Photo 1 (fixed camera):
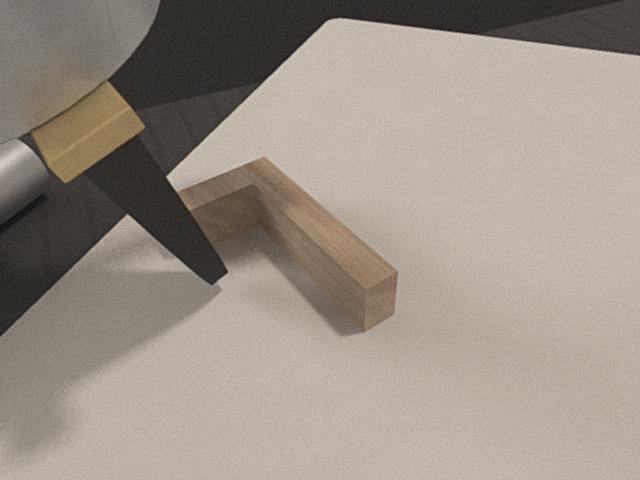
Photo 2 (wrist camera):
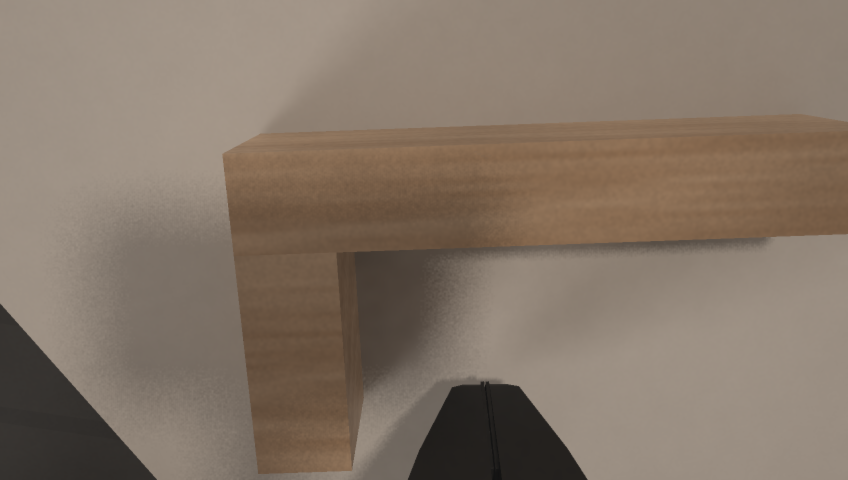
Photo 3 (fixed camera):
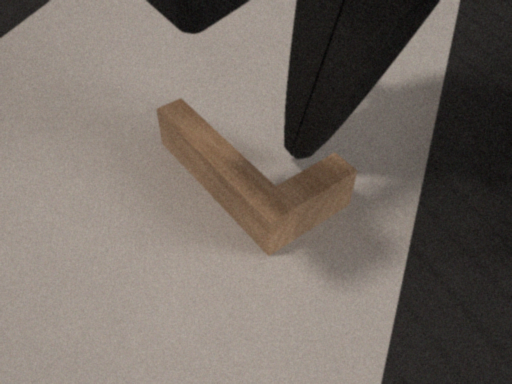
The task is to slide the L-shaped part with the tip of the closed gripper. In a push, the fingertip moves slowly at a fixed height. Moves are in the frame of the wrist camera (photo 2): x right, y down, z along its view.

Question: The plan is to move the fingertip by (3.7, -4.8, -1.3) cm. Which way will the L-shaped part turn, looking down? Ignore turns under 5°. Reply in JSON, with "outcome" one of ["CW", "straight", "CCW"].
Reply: {"outcome": "CCW"}

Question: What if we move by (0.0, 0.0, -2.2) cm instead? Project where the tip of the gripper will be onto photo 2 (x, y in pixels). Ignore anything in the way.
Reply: (497, 433)

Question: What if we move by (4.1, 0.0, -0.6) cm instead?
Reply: (742, 405)
